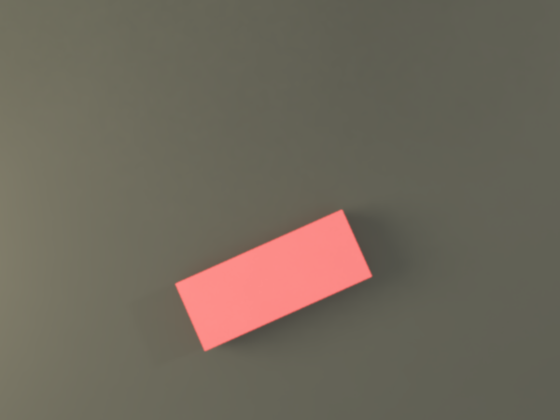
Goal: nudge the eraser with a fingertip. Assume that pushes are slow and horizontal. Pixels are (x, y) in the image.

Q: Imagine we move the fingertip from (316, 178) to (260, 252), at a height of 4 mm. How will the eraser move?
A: It slides along with almost no turn.
